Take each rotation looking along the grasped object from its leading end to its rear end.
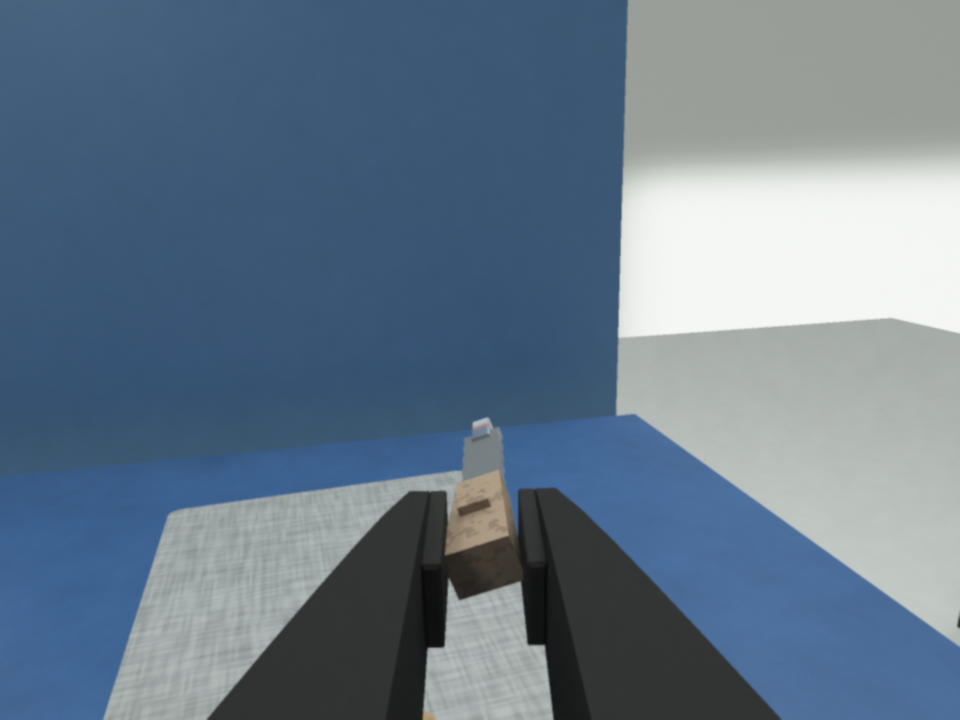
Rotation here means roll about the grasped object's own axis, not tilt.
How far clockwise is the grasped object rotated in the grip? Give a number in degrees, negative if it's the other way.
19
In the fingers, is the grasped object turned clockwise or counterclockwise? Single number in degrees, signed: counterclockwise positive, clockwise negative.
-19
